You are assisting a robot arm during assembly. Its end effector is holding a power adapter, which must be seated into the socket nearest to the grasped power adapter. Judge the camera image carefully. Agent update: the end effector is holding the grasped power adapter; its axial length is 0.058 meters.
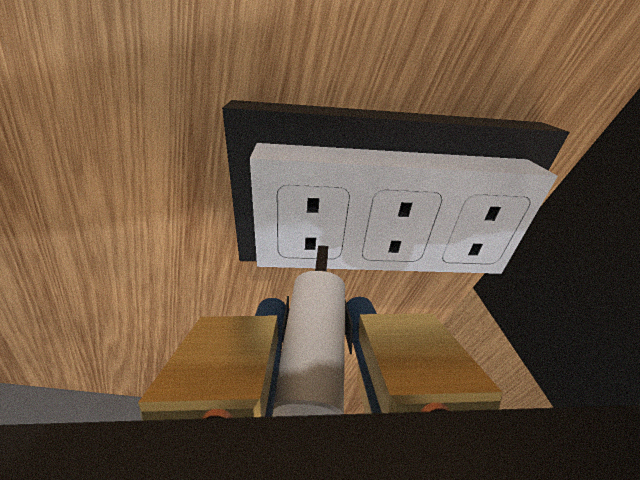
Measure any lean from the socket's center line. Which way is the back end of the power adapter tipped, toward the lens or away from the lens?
Away from the lens
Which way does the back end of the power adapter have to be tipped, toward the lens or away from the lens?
Toward the lens
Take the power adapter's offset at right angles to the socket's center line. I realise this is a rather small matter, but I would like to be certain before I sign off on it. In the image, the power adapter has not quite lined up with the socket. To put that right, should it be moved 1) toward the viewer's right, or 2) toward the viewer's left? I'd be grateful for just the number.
2
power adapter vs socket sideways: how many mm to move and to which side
3.7 mm, left
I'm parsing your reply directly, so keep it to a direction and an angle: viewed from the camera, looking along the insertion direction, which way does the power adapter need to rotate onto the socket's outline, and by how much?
clockwise 2.8°
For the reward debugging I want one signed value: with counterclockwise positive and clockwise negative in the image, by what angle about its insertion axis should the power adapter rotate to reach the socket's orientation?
-2.8°
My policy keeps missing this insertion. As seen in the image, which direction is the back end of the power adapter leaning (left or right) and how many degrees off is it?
Left, 6.9 degrees
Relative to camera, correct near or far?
Near
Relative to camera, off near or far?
Far
